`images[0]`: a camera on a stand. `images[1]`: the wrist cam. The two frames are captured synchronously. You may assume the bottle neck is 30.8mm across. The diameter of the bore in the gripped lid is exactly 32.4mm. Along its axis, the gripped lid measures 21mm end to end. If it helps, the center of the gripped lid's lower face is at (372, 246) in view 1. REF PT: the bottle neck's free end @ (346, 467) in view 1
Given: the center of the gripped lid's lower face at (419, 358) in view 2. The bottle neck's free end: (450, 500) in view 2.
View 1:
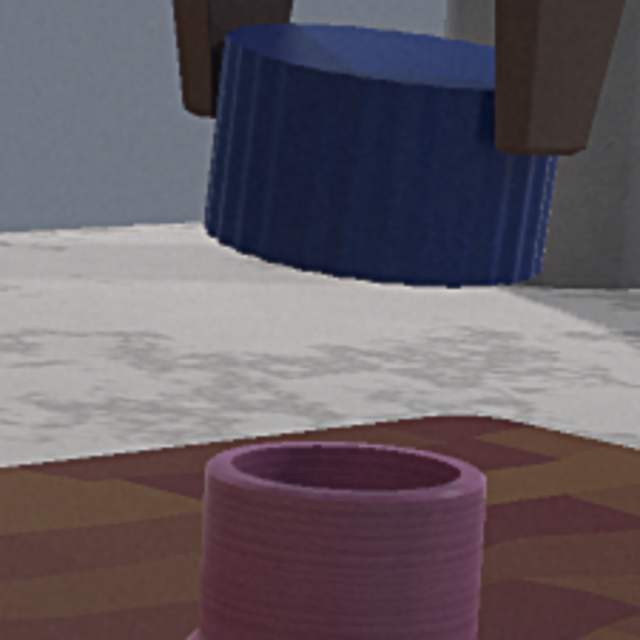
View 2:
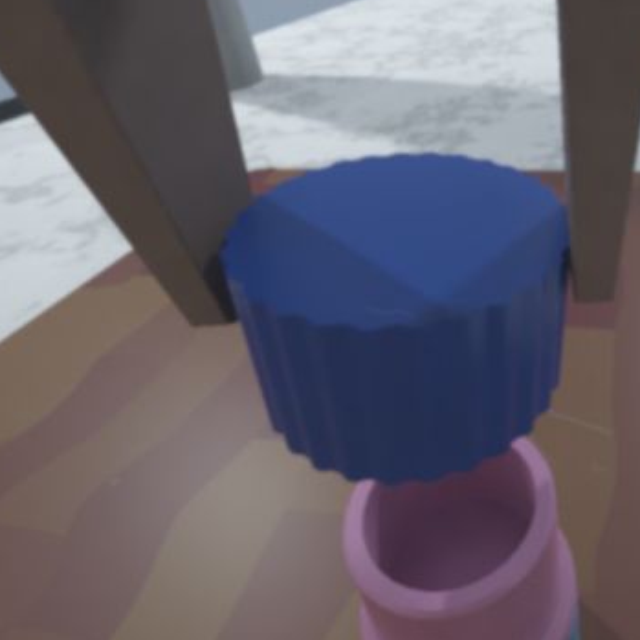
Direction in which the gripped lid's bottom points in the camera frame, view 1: [-0.11, 0.94, 0.31]
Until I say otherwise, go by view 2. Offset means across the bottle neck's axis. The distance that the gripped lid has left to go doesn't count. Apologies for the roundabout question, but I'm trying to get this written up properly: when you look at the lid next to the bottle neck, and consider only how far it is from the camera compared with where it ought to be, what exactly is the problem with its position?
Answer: It's too far from the camera
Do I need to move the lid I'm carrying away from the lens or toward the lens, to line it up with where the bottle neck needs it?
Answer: I need to move it toward the lens.
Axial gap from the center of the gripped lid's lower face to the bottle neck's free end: 24 mm
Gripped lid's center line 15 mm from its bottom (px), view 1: (390, 110)
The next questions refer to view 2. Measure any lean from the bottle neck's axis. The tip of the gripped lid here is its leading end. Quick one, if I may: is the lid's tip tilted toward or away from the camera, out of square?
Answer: Away
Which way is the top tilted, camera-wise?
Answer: Toward the camera.
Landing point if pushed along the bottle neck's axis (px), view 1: (360, 461)
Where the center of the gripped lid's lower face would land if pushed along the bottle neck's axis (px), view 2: (446, 475)
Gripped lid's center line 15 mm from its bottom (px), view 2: (411, 263)
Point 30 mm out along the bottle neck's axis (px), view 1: (360, 194)
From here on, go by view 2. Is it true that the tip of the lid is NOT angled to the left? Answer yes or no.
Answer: no
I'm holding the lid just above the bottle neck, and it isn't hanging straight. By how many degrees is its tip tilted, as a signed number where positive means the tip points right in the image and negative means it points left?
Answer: -5.5°
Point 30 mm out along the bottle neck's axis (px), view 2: (414, 343)
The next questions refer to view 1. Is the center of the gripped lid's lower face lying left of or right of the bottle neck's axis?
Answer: Right
